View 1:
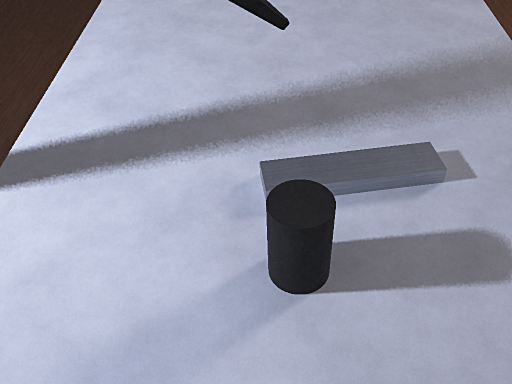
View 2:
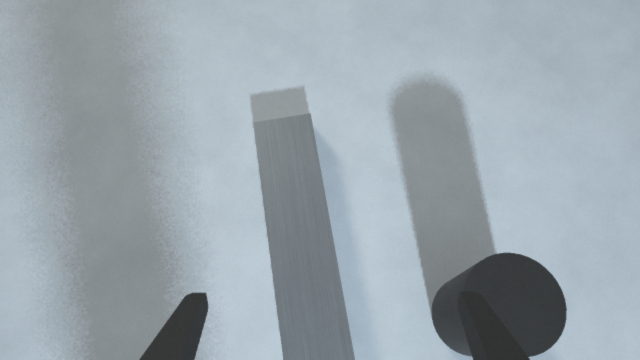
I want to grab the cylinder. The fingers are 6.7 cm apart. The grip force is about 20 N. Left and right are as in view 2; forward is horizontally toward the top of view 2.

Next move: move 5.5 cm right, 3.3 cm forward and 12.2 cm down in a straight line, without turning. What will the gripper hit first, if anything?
The cylinder
